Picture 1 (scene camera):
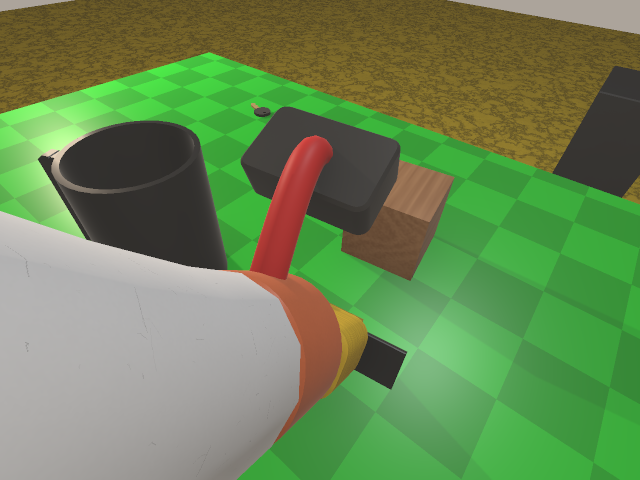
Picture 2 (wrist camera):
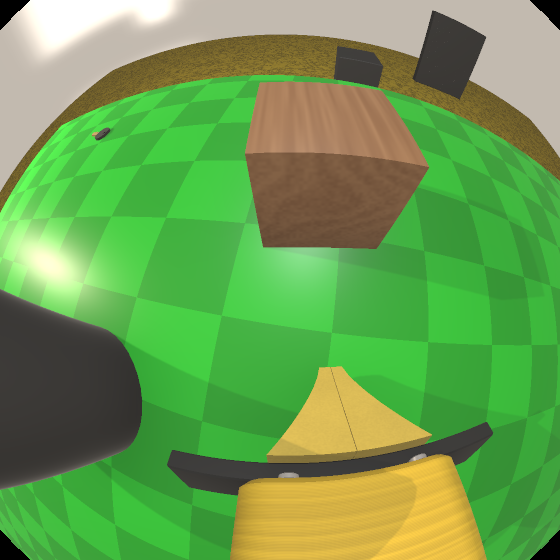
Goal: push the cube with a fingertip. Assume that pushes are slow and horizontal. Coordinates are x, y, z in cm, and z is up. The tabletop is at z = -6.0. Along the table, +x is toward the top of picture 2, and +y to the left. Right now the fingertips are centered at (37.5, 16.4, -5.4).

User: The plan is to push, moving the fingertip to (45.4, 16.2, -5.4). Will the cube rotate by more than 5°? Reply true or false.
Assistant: false

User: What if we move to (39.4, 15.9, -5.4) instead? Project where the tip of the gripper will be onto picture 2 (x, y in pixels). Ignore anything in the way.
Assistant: (337, 327)

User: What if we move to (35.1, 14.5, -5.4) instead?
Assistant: (372, 422)
